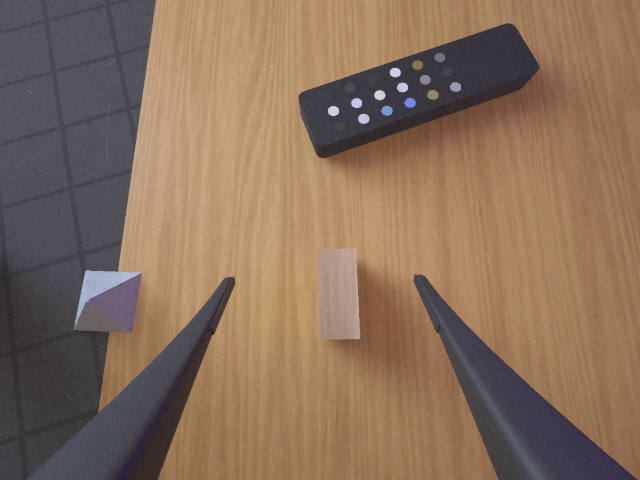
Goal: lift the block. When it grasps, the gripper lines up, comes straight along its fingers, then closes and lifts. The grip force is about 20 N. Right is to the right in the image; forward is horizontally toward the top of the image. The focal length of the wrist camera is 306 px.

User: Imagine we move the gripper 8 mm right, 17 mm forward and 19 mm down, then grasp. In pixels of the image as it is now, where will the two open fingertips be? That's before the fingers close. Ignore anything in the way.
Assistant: (261, 251) and (416, 249)

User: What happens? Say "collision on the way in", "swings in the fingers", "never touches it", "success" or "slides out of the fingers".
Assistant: success
